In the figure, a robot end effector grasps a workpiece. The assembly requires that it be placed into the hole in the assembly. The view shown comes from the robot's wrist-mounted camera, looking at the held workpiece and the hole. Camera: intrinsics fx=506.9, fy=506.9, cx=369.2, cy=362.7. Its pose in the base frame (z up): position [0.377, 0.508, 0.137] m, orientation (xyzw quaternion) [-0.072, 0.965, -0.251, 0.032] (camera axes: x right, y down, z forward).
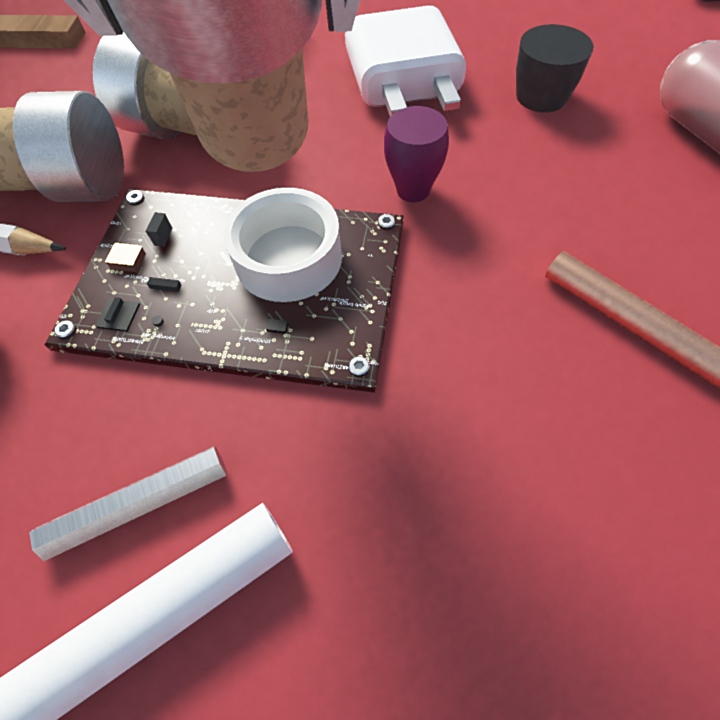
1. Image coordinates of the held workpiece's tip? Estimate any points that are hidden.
(253, 125)

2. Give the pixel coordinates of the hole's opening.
(281, 228)

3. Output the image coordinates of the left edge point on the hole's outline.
(237, 237)

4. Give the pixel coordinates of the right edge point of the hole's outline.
(323, 219)

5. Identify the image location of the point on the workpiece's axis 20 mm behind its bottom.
(238, 65)

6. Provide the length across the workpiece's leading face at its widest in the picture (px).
95 px

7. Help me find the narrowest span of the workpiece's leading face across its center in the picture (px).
85 px

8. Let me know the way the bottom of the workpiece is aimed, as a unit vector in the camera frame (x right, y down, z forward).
[-0.06, 0.17, 0.98]

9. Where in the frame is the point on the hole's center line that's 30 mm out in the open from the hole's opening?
(260, 146)

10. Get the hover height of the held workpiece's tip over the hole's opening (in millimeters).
37.6 mm

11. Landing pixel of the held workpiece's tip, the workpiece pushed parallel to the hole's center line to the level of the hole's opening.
(280, 232)

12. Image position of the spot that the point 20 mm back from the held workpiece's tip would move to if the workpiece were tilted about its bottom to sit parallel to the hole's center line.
(232, 42)

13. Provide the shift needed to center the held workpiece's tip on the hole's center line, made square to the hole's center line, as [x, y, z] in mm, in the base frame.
[0.3, -1.9, 0.0]

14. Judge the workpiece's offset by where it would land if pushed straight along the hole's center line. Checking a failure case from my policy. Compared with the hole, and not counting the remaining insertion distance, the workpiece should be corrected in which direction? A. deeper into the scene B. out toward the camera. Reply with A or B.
A

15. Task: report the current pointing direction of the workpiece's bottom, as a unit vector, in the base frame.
[0.14, -0.32, -0.94]

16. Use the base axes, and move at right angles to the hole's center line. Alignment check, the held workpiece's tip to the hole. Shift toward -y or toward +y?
-y

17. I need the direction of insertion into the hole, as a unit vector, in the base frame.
[0.00, 0.00, -1.00]

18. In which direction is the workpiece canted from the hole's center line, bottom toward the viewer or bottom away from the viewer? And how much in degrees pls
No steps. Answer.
Away, 20 deg
